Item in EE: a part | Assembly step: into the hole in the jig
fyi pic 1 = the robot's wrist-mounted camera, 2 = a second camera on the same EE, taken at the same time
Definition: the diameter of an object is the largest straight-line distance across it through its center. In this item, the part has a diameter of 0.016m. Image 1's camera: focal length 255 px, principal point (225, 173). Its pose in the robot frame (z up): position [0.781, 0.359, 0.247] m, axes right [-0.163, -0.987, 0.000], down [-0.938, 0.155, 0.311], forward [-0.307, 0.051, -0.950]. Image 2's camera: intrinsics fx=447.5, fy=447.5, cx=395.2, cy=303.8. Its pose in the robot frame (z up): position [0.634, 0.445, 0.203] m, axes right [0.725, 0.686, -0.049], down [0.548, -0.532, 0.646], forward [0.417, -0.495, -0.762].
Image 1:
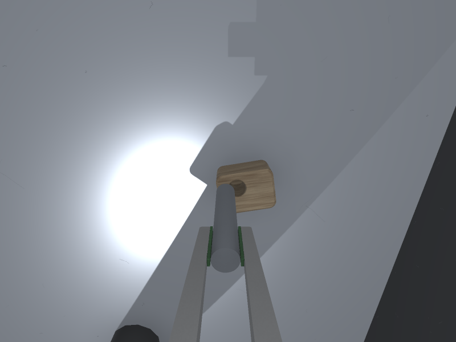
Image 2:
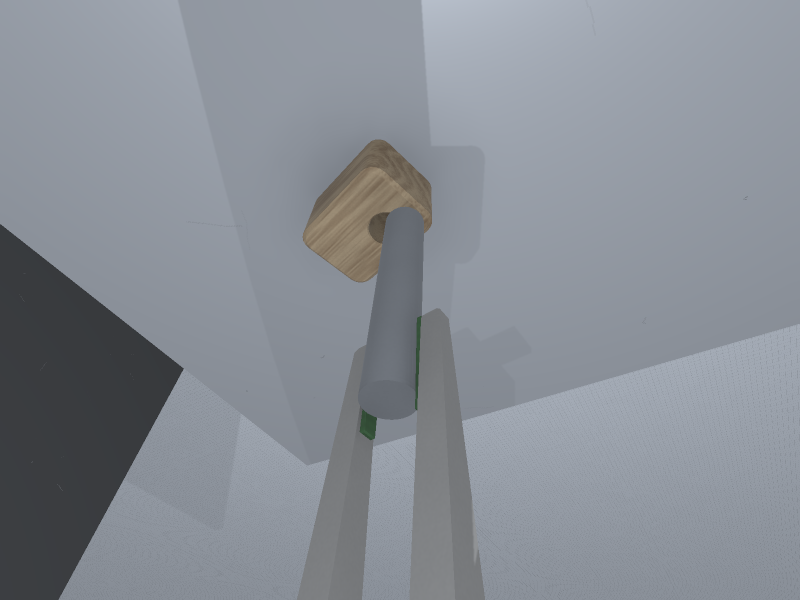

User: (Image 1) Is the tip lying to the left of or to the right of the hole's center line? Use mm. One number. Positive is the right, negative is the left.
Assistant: -10.6

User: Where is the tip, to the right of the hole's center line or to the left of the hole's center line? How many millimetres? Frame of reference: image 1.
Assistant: left, 10.6 mm

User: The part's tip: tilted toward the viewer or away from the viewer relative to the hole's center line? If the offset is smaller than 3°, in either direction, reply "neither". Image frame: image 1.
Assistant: neither

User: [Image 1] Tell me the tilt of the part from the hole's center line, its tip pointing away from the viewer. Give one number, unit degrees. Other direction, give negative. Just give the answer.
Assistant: -1
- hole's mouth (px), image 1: (237, 188)
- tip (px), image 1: (225, 192)
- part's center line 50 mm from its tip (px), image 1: (225, 221)
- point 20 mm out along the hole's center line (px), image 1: (238, 197)
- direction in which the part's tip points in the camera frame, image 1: [0.00, -0.33, 0.94]
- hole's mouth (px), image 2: (386, 229)
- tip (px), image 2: (404, 224)
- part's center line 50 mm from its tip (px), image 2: (398, 299)
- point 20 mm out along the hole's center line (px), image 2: (383, 255)
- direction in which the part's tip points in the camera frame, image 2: [0.06, -0.63, 0.77]
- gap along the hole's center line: 6.8 mm
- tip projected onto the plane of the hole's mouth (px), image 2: (405, 216)
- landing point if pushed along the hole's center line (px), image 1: (225, 189)

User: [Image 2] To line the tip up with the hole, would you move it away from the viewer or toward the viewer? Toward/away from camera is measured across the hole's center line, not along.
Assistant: away

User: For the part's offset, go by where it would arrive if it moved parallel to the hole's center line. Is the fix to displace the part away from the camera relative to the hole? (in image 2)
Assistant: Yes
